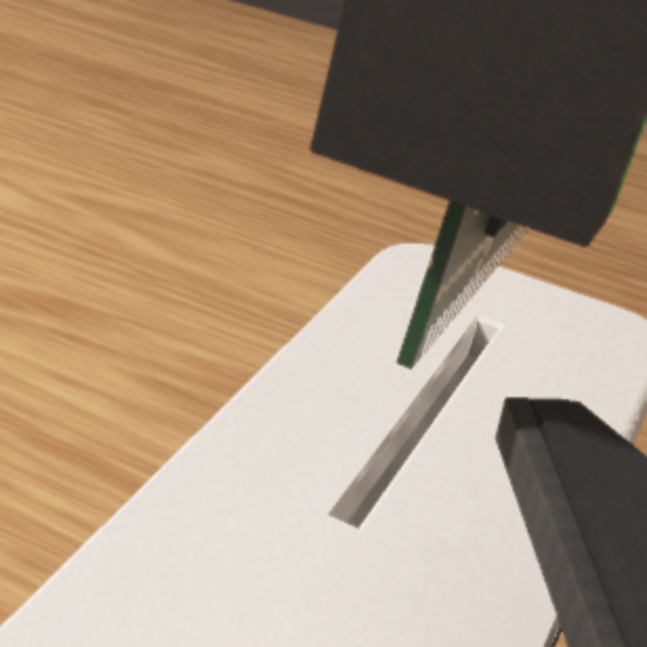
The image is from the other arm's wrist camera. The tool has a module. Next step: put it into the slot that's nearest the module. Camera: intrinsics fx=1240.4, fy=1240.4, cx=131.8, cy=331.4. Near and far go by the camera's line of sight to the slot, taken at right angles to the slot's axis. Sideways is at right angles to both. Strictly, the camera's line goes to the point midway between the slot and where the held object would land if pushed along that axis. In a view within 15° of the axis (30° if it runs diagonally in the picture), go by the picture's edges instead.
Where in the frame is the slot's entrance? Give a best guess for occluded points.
(427, 407)
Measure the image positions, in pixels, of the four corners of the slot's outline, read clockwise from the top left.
(479, 317), (500, 325), (359, 525), (333, 514)
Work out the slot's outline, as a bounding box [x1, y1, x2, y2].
[333, 317, 500, 525]
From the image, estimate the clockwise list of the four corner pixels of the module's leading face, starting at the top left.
(542, 195), (554, 200), (413, 368), (397, 361)
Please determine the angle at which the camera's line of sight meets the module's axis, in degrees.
65°
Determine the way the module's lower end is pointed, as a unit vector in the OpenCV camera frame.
[-0.16, 0.83, 0.53]
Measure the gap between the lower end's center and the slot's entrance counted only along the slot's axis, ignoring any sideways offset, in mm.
22 mm
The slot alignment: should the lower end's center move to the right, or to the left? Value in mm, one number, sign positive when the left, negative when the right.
2
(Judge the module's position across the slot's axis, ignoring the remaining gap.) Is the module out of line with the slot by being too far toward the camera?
Yes
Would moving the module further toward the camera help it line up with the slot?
No
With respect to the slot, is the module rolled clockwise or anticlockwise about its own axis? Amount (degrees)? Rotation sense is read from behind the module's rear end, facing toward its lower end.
clockwise, 1°
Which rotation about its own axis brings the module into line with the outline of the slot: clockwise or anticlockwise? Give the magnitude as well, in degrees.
anticlockwise, 1°
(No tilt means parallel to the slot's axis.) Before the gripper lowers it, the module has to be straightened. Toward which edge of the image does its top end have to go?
Left
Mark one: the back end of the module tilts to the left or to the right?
right
